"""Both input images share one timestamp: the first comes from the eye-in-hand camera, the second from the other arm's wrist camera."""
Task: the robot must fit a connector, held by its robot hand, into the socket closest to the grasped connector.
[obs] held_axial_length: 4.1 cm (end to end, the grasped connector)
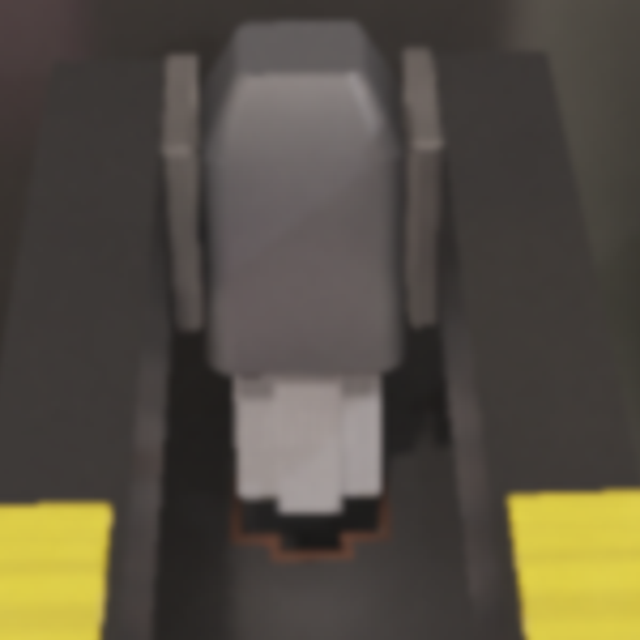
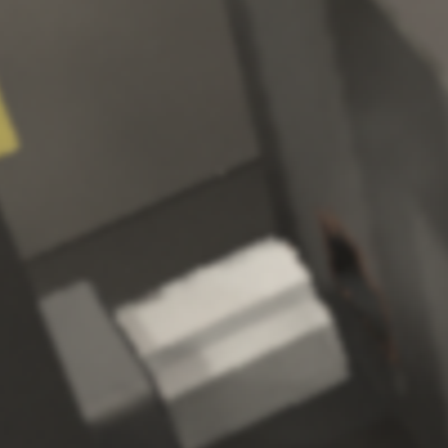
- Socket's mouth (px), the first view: (310, 508)
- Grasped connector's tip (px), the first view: (308, 473)
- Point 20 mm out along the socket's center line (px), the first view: (306, 324)
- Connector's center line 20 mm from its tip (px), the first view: (304, 276)
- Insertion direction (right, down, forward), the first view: [0.02, 0.83, 0.56]
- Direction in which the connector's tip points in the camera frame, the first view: [0.02, 0.86, 0.51]
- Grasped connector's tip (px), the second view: (312, 305)
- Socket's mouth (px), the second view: (357, 286)
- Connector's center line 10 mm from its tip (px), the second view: (201, 357)
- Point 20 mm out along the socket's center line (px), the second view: (130, 381)
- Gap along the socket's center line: 4.1 mm
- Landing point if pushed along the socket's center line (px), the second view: (357, 286)
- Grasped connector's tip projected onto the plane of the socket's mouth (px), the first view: (309, 508)
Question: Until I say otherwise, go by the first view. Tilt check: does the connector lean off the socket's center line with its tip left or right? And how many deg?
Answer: 0°
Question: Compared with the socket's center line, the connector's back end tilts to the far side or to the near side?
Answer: Far side
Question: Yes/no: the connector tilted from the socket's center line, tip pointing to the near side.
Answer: Yes
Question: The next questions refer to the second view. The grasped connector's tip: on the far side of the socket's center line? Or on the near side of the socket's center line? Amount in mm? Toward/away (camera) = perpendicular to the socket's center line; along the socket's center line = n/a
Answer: 0.0 mm
